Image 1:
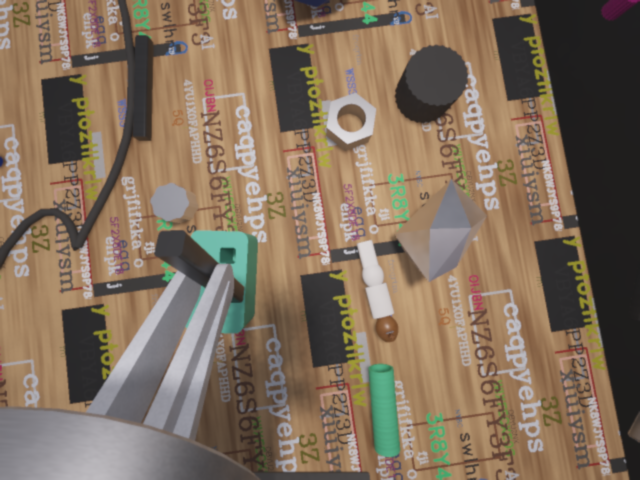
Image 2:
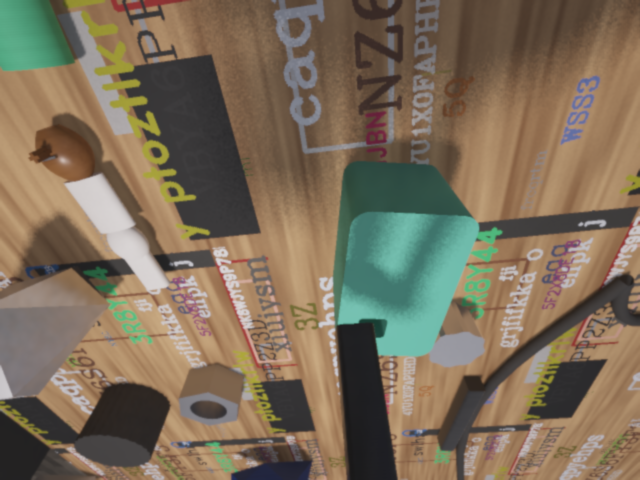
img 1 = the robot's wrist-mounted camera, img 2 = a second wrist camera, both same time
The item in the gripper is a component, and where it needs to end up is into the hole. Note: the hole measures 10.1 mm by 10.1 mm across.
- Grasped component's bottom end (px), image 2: (353, 329)
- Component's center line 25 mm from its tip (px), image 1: (220, 282)
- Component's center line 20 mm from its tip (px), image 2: (363, 415)
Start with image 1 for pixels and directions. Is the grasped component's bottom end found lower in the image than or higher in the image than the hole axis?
Lower
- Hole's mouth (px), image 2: (371, 328)
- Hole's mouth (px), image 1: (227, 255)
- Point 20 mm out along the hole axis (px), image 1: (217, 256)
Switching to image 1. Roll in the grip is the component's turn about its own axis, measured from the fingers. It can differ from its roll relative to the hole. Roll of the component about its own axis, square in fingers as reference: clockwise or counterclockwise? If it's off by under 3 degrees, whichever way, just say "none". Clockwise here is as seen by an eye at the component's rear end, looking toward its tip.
none
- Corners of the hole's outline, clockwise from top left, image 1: (220, 247), (236, 247), (235, 264), (219, 263)
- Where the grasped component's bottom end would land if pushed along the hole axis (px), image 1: (242, 290)
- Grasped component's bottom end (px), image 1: (235, 293)
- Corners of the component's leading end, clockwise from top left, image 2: (336, 324), (374, 322), (368, 334), (334, 335)
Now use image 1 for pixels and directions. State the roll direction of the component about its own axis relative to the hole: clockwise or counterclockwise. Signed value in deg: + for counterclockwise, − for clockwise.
2
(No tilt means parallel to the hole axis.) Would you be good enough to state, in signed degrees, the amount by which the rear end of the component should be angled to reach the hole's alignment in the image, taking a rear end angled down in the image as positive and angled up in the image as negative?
+21°
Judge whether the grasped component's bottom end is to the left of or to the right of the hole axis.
Right
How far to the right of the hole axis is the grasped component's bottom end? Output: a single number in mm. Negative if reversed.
9.4
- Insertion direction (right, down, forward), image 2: [0.01, -0.56, 0.83]
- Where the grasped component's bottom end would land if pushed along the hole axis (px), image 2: (348, 283)
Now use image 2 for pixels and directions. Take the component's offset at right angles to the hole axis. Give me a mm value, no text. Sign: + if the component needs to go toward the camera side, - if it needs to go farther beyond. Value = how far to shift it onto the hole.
-22.4
